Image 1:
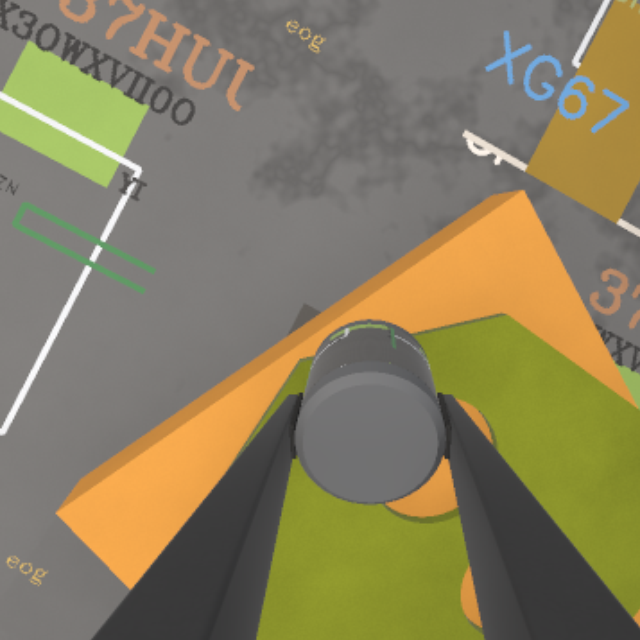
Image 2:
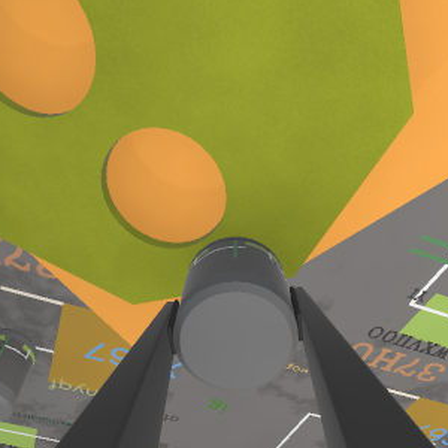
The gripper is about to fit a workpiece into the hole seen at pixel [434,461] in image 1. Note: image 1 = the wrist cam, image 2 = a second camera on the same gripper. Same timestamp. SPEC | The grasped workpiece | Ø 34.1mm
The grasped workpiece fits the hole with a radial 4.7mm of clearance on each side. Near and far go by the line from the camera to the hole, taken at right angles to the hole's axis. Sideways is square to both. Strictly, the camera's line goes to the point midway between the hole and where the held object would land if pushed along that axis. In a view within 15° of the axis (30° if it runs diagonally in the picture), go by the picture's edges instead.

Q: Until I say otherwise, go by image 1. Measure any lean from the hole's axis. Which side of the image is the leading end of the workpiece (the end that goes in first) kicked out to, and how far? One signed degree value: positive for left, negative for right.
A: -10.9°
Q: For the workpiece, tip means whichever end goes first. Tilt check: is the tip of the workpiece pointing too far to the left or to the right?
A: right
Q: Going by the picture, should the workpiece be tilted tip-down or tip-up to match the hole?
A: tip-down
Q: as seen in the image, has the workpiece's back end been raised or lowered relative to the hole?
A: it's been lowered.
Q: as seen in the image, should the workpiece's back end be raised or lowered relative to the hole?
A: it should be raised.
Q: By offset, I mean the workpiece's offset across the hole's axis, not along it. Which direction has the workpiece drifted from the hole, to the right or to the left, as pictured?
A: It has drifted to the left.
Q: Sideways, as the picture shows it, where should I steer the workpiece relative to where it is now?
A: Further right
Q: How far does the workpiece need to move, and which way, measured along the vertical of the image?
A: 32 mm toward the bottom
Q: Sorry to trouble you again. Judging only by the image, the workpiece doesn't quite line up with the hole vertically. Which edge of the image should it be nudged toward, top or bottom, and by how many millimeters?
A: Bottom, 32 mm
